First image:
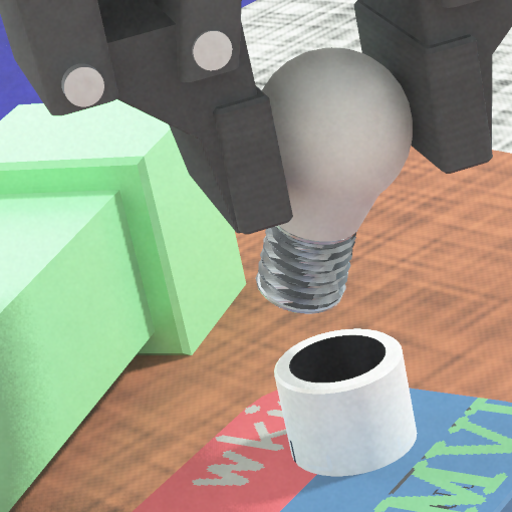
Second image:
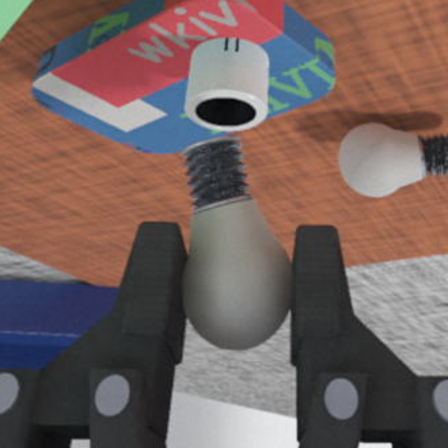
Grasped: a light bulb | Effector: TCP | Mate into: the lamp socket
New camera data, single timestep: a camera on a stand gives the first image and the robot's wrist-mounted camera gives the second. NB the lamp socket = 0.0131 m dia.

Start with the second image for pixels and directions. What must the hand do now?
Tilt the light bulb's tail end 17° to the left and 15° nearer to the camera, pivoting on its leading end. Shift the light bulb 0.25 cm to the right and 0.45 cm further from the camera. Then push it straight in.
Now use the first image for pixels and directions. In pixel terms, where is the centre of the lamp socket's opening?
(337, 358)
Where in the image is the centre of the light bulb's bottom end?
(299, 288)
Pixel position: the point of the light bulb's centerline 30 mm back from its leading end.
(339, 93)
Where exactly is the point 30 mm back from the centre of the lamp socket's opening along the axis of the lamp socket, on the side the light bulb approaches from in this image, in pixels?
(295, 149)
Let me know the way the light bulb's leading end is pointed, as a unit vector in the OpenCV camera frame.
[-0.16, 0.77, 0.62]
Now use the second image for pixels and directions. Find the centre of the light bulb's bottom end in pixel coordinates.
(210, 143)
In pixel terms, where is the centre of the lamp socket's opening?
(225, 112)
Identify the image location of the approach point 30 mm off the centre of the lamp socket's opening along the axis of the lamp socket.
(213, 266)
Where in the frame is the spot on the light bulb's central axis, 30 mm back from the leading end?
(244, 316)
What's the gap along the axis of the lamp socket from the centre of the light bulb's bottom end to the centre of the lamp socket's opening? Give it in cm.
0.92 cm
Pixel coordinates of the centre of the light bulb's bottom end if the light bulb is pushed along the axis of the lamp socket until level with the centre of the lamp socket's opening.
(214, 101)
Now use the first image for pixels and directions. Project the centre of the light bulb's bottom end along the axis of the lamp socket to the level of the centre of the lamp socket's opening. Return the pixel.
(311, 349)
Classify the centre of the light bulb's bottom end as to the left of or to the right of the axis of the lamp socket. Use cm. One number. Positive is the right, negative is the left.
-0.31
